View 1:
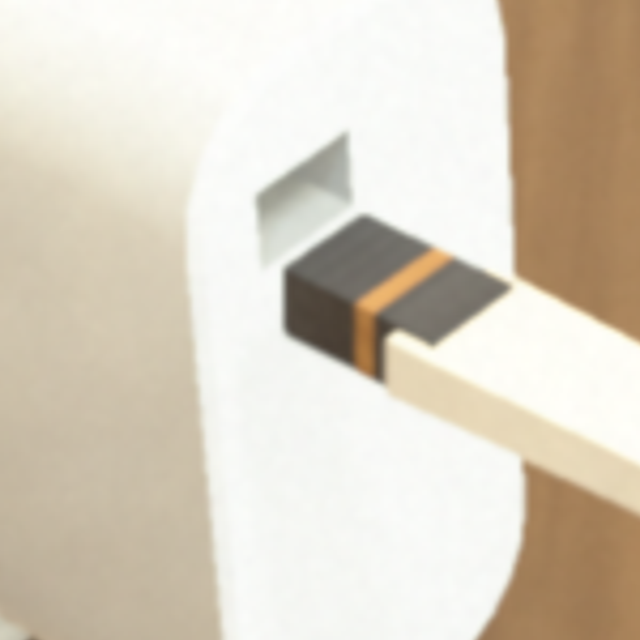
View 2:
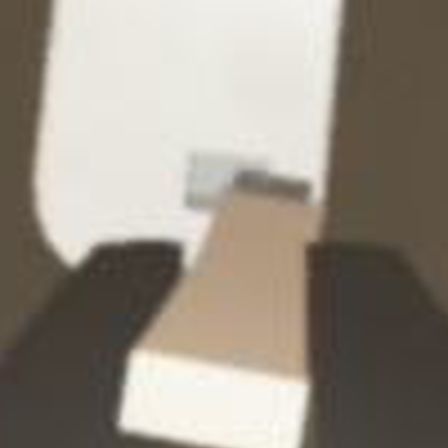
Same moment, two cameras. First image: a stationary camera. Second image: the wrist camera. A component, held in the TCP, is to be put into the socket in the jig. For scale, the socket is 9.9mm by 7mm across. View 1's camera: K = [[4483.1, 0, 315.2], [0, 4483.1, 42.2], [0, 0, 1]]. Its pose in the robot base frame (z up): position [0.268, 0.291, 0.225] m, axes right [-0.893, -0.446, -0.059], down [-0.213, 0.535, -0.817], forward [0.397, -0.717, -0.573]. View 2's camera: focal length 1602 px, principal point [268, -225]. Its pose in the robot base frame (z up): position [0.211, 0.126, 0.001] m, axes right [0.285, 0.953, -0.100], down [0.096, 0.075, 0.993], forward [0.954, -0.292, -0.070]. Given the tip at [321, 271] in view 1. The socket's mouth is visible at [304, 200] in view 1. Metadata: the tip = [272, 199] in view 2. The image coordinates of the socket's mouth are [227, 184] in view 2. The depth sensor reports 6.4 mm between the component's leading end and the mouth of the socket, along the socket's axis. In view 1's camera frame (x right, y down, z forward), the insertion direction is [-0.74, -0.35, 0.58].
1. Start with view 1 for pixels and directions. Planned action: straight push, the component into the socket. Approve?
No. Tilt the component's rear end 2 degrees nearer to the camera, pivoting on its tip. Twist it 4 degrees anticlockwise, as seen from its rear end. Shift the component 3.9 mm toward the top of the picture and 3.5 mm further from the camera. Then push it straight in.
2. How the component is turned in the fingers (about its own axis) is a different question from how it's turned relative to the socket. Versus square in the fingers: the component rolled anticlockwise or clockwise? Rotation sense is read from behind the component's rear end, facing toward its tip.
clockwise
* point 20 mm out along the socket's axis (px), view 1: [522, 310]
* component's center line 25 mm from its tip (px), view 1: [611, 416]
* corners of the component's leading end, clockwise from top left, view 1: [282, 266], [359, 213], [359, 277], [282, 330]
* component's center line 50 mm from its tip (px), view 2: [243, 300]
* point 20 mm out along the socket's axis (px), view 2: [220, 219]
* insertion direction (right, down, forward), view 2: [0.01, 0.07, 1.00]
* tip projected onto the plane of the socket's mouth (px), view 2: [272, 188]
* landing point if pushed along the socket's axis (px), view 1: [254, 236]
